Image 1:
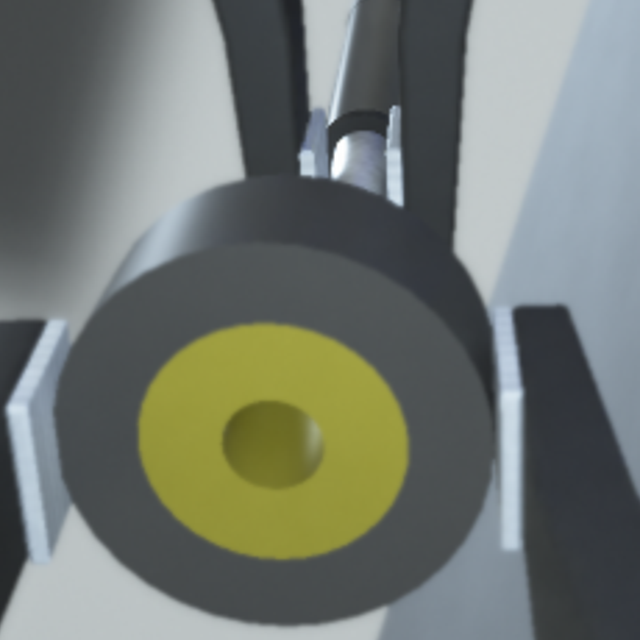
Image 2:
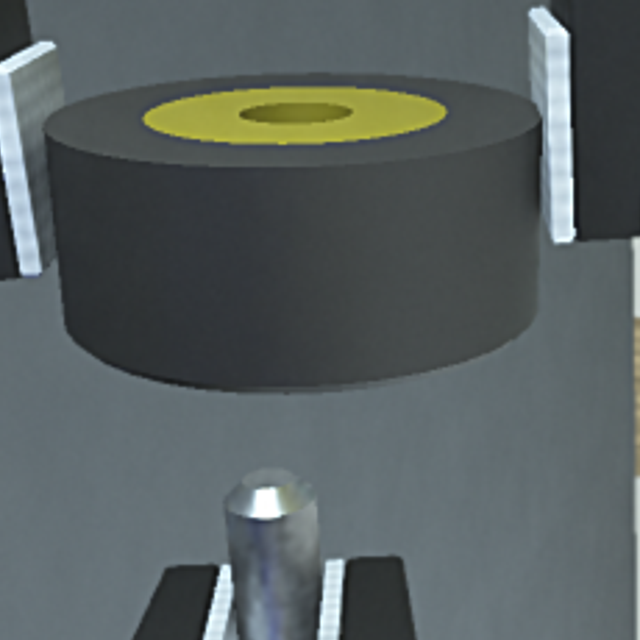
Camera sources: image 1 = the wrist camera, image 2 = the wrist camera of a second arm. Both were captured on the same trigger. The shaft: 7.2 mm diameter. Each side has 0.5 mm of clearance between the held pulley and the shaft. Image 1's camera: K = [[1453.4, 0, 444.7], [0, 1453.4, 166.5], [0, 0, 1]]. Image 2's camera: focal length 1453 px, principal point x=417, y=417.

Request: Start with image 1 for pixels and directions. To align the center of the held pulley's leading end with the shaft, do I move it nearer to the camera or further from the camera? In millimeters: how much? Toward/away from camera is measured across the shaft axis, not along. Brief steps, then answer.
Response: Image 1: leading end at x=298, y=355, shaft at x=348, y=276
Image 2: leading end at x=304, y=312, shaft at x=267, y=478
Let g be the gap along the axis, d the offset away from image 1's camera, and s the offset to the right in image 1
s ≈ -3.4 mm
In image 1 it looks 7.5 mm out along the axis: 0.44 g + 0.9 d + 0.02 s = 7.5
In image 2 it looks 12.1 mm out along the axis: 0.92 g + 0.38 d + 0.13 s = 12.1
Solving: g = 12.7 mm, d = 2.2 mm
=> 2.2 mm nearer
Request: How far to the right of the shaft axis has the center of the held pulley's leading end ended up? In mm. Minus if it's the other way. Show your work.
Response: Leading end at x=298, y=355, shaft at x=348, y=276
Gap along the axis ≈ 12.8 mm
Pushed straight on, it lands at x=310, y=290
Its miss has a component of 34.8 px to the left
Scale that way ≈ 10.36 px/mm
Offset = 34.8 / 10.36 = 3.4 mm
=> -3.4
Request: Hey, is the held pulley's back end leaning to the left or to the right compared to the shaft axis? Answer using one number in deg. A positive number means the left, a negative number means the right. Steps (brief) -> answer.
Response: Leading end at x=298, y=355
10 mm back along its center line: x=281, y=413
If it were straight, that would be at x=286, y=414
The difference has a component of 5.0 px to the left
At about 12.2 px/mm, that's 5.0 / 12.2 = 0.4 mm
Its back end leans asin(0.4 / 10) = 2° that way, so its leading end points to the right
=> 2
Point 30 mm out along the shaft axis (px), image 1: x=323, y=447
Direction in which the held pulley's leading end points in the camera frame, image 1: [0.04, -0.36, 0.93]
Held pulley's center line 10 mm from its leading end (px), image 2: x=298, y=181
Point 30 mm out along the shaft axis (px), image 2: x=231, y=86
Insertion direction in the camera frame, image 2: [0.05, 0.93, 0.37]
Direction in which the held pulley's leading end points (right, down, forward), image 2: [0.01, 0.92, 0.38]
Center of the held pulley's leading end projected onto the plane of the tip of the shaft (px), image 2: x=316, y=469
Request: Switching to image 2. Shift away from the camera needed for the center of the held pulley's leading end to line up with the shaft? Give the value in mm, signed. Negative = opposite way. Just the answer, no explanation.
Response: -1.0
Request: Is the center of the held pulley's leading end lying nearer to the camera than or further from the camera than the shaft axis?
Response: Further
